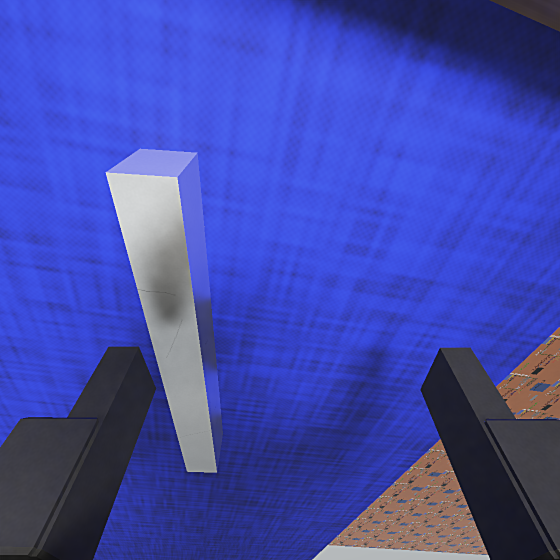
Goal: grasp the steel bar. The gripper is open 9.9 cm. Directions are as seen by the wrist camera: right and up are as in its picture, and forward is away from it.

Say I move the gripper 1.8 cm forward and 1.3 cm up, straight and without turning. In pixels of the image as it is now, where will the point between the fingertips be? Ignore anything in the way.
(287, 322)

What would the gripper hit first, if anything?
The steel bar
